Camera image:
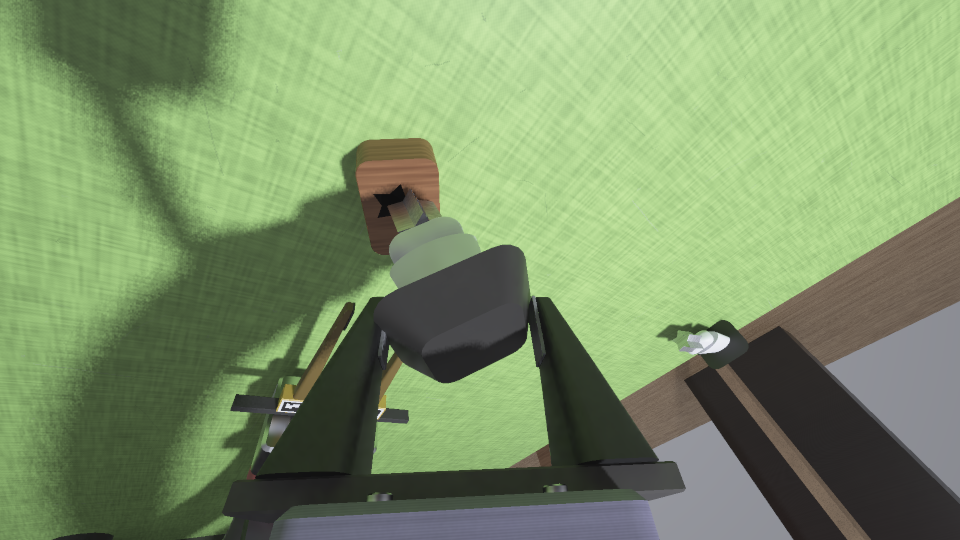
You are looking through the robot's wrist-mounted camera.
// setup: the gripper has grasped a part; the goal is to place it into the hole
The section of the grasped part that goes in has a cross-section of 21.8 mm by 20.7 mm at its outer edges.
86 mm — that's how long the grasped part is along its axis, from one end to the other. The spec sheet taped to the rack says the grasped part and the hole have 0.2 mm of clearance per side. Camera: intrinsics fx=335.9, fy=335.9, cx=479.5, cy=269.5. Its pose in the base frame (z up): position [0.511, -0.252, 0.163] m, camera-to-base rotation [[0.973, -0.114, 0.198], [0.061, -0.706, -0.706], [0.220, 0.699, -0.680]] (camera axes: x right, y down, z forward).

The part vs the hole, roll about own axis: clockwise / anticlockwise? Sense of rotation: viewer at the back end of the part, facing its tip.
Anticlockwise
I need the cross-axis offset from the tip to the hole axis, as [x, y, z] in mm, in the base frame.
[-6.8, 0.6, 0.0]
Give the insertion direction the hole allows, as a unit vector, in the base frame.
[0.00, 0.00, -1.00]
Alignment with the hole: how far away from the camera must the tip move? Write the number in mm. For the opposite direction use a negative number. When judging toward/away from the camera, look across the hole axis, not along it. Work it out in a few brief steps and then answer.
Tip at (410, 209), hole at (395, 204)
Gap along the axis ≈ 4.1 mm
Pushed straight in, it lands at (409, 204)
Its miss has a component of 0.9 px further from the camera
Scale that way ≈ 1.74 px/mm
Offset = 0.9 / 1.74 = 0.5 mm
=> -0.5
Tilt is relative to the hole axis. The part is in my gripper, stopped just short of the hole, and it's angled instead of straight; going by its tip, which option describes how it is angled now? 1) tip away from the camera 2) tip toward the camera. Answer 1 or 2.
1
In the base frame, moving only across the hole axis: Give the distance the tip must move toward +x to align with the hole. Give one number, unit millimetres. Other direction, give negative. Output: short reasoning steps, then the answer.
Move to the right ≈ -6.8 mm, along [1.00, -0.01, 0.00]
Move further from the camera ≈ -0.5 mm, along [-0.01, -1.00, 0.00]
x: -6.8 × 1.0 + -0.5 × -0.01 = -6.8 mm
=> -6.8
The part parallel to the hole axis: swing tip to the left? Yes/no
No
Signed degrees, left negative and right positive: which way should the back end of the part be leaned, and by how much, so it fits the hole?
-10°
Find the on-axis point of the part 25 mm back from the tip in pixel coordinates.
(424, 237)
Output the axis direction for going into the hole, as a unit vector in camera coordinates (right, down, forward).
[-0.22, -0.70, 0.68]
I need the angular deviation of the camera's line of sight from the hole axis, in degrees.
34
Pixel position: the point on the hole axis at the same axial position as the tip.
(395, 209)
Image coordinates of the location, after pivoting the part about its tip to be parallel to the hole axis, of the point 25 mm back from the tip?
(415, 243)
